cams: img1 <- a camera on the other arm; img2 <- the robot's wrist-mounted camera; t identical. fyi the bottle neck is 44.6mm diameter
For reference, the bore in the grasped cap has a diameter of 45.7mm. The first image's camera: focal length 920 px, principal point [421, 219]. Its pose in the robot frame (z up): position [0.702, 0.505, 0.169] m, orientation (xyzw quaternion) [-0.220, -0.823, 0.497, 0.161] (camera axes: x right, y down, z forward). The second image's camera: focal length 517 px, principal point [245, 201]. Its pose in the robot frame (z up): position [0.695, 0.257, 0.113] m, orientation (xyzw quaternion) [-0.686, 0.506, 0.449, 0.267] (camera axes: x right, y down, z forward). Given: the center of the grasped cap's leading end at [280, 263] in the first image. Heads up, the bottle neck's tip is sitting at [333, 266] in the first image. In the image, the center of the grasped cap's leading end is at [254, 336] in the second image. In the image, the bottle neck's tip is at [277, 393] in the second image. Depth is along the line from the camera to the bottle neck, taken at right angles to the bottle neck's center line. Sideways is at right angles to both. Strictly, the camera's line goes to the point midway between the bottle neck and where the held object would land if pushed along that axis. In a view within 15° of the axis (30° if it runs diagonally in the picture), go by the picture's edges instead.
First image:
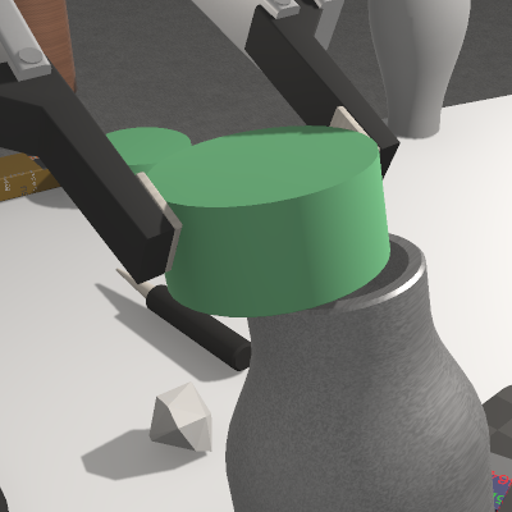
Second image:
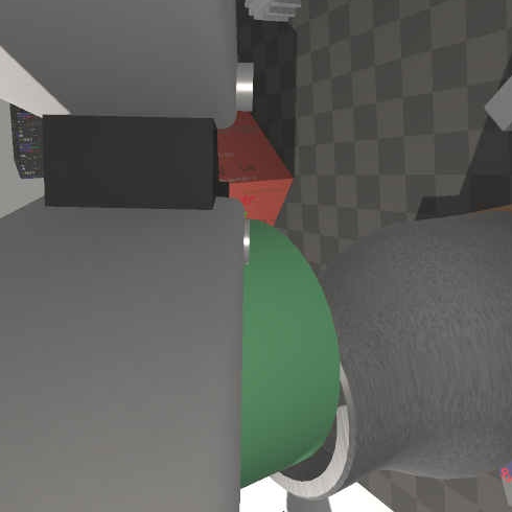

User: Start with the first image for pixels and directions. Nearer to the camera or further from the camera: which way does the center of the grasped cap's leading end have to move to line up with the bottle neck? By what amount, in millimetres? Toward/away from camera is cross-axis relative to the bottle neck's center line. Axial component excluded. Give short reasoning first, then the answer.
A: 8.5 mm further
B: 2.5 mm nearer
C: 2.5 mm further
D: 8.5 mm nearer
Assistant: The first image: leading end at [280, 263], bottle neck at [333, 266]
The second image: leading end at [254, 336], bottle neck at [277, 393]
Let g be the gap along the axis, d the offset away from the first image's camera, and s the offset to the right in the first image
s ≈ -12.1 mm
In the first image it looks 2.5 mm out along the axis: 0.9 g + 0.43 d + 0.01 s = 2.5
In the second image it looks -12.3 mm across the axis (down is positive): 0.93 d + 0.36 s = -12.3
Solving: g = 7.0 mm, d = -8.5 mm
Final answer: A
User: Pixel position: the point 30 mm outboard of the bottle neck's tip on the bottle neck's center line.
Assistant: [316, 148]
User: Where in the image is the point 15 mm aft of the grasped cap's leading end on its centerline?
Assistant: [269, 202]
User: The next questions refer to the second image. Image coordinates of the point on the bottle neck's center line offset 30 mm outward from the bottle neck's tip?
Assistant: [155, 436]
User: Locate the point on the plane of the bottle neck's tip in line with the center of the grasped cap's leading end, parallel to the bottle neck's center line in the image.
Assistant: [279, 330]
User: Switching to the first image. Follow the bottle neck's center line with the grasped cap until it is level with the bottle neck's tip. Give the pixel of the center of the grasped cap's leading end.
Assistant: [284, 289]
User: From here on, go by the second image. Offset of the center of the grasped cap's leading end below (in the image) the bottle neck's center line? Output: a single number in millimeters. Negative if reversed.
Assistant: -12.8
